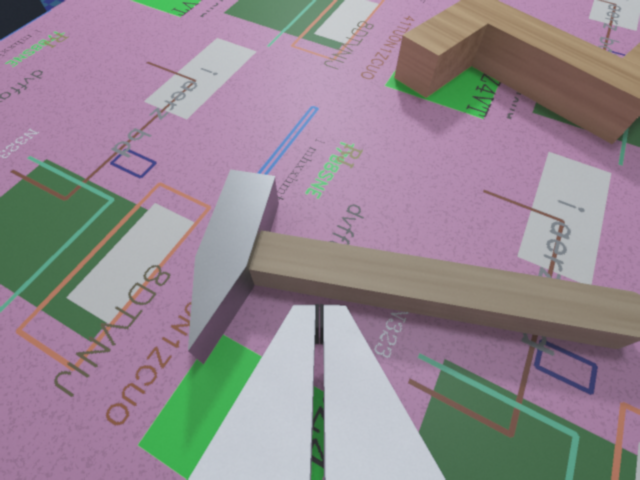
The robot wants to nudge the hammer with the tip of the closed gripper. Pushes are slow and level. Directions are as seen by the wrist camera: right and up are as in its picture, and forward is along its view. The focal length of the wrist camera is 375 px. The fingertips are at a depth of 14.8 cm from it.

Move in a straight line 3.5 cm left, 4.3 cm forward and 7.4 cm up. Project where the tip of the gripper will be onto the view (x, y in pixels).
(250, 151)

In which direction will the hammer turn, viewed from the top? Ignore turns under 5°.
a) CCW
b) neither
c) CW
a

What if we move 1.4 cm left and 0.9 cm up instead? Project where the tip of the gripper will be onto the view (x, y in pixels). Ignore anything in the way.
(284, 289)

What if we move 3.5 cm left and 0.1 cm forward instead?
(231, 311)
